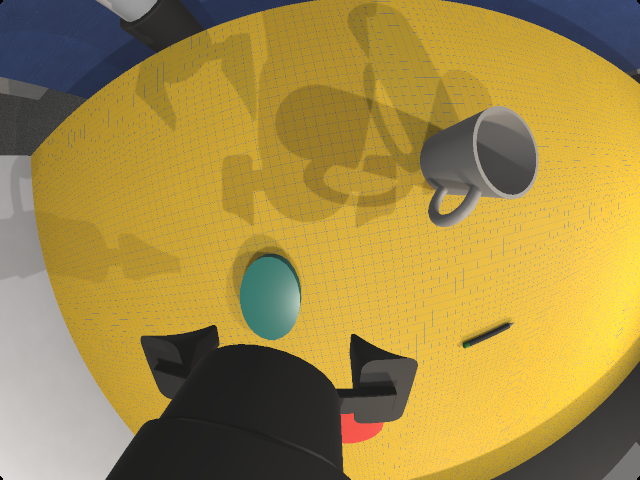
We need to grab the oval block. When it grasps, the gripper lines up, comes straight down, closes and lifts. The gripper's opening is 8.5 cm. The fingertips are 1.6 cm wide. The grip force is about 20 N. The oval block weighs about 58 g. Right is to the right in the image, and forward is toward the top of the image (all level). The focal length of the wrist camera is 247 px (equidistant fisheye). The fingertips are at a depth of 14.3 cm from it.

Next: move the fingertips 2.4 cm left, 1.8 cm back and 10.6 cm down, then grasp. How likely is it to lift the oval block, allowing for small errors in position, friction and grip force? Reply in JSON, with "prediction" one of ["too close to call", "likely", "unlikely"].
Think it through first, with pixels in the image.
Open fingertips: (238, 295) and (317, 299)
Their height above the table: 0.5 cm
Way in: clear.
The fingers overlap it by 0.9 cm from their tips.
Width at the pads: 6.3 cm
Once gripped, the pads press on it head-on.
Weight: about 58 g
Center of mass: (270, 298), 0.2 cm horizontally from the middle of where it's gripped
The pads can hold that.
Answer: {"prediction": "likely"}
